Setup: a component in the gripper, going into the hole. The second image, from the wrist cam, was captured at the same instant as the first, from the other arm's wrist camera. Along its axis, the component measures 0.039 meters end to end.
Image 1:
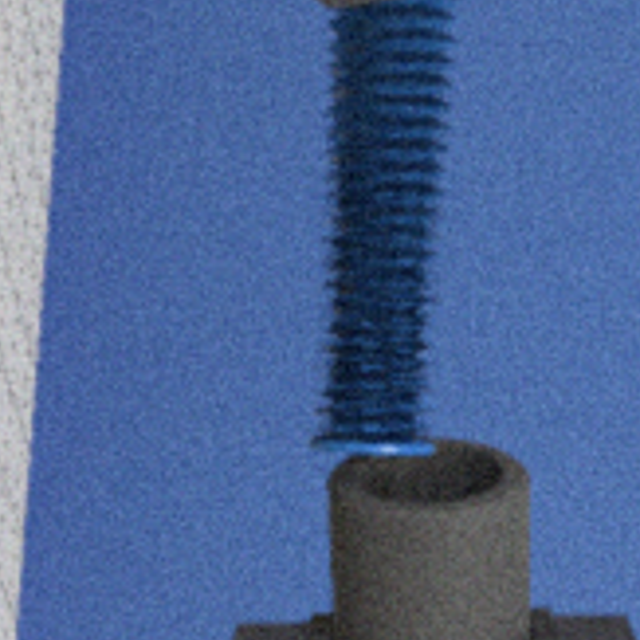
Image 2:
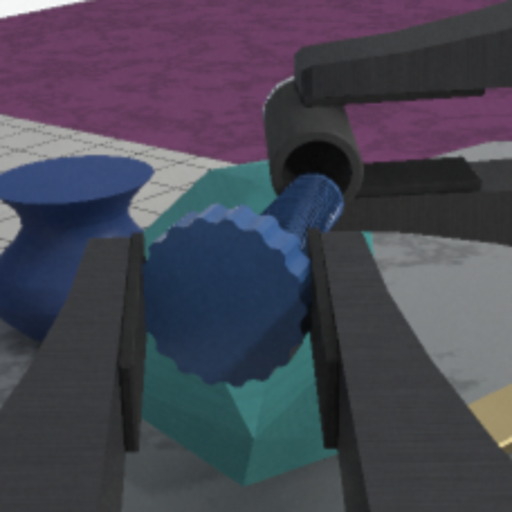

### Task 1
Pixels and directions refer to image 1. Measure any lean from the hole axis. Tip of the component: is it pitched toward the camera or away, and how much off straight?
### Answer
Toward, 19.5°
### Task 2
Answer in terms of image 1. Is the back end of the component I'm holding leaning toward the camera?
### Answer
No.
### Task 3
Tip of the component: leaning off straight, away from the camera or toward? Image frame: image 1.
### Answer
Toward
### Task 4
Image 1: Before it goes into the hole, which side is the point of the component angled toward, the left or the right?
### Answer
It's angled toward the left.
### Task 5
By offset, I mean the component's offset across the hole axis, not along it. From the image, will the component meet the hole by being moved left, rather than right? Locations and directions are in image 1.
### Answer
No
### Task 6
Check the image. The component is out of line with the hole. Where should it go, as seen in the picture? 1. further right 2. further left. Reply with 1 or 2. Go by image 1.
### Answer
1
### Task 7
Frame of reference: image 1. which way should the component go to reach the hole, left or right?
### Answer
right
